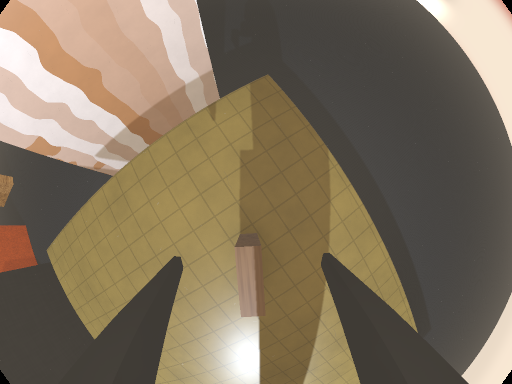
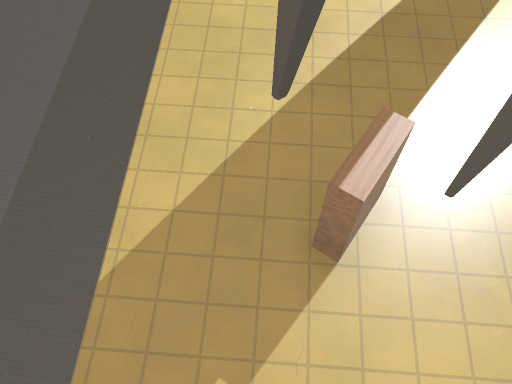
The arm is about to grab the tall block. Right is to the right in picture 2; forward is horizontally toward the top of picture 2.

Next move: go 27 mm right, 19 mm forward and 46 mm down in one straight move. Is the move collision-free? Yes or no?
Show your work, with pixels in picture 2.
Path of the gripper's tip: (359, 141) to (385, 162)
Height above the table: 130 mm to 84 mm
Nothing is in the way.
Answer: Yes
